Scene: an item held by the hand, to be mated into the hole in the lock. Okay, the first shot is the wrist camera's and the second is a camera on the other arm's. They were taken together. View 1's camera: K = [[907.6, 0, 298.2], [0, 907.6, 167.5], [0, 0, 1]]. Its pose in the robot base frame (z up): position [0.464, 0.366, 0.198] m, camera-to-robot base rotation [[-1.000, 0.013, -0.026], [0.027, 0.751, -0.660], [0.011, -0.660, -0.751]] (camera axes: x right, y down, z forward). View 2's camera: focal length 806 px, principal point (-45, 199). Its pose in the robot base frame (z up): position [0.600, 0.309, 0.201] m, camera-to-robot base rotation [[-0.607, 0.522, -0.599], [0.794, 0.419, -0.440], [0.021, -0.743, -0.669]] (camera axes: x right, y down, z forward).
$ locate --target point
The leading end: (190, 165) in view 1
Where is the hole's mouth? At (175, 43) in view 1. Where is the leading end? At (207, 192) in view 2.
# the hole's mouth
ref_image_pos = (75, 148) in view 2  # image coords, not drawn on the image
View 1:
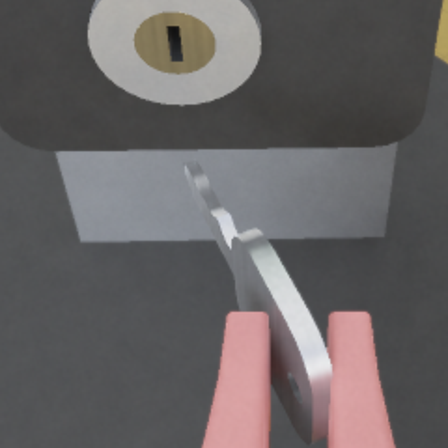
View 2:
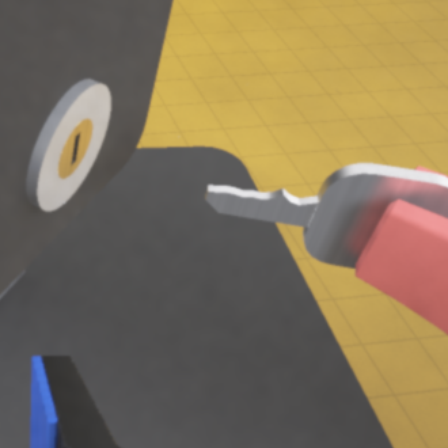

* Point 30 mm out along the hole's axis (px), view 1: (162, 182)
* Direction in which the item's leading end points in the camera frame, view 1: [-0.43, -0.68, 0.59]
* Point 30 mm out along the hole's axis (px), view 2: (212, 210)
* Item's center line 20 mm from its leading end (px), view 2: (315, 210)
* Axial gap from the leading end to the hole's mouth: 27.2 mm
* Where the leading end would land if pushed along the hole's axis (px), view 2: (85, 138)
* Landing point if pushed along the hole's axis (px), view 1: (198, 42)
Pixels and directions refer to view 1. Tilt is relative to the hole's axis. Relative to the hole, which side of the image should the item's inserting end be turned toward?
Right
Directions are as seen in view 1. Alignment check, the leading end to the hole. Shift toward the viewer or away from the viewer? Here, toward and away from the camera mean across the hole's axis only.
Away
